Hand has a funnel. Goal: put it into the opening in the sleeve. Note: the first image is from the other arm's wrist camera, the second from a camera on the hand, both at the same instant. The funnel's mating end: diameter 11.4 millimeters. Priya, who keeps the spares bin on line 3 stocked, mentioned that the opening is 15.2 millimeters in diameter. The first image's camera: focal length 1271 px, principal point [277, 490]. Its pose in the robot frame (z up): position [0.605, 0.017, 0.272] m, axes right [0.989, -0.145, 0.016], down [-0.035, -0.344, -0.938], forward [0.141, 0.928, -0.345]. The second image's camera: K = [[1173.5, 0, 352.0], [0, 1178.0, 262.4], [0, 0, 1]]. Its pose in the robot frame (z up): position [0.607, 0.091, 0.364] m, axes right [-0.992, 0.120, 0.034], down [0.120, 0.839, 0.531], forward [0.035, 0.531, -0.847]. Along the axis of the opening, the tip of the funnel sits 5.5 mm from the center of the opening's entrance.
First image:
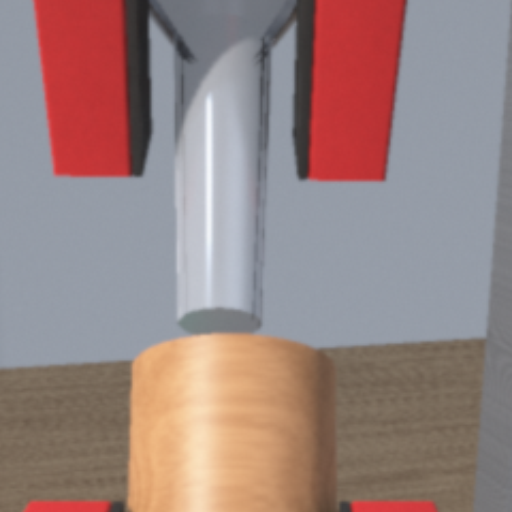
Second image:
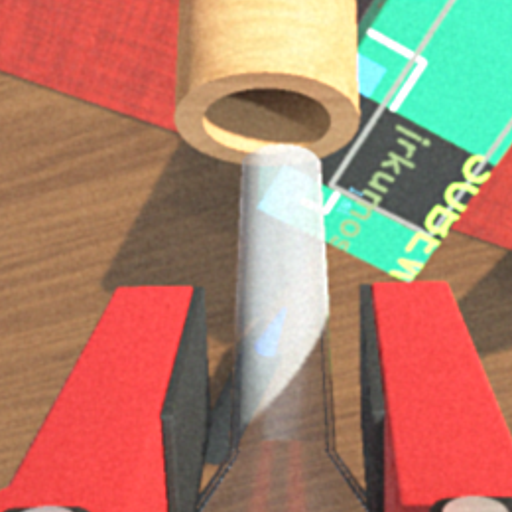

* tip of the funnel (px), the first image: [220, 323]
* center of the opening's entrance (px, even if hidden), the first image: [234, 370]
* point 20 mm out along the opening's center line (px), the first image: [235, 201]
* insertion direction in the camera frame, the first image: [0.00, 0.97, -0.25]
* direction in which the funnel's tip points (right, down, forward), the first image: [0.00, 0.97, -0.25]
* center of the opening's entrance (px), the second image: [267, 122]
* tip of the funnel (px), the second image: [281, 163]
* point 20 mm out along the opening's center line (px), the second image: [267, 277]
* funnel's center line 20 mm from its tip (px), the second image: [282, 324]
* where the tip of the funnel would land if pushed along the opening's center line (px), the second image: [281, 122]
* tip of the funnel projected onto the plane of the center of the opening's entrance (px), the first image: [219, 371]

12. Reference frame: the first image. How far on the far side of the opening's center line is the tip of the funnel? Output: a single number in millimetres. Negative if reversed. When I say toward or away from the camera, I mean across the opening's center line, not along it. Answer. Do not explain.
0.2

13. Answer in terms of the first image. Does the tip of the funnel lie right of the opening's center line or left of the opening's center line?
left

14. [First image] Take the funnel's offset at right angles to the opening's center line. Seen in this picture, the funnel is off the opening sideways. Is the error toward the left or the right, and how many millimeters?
Toward the left, 1.6 mm

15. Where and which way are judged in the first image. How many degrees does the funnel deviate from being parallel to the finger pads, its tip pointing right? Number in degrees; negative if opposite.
0

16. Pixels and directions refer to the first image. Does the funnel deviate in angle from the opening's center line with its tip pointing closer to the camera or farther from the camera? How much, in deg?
0 degrees
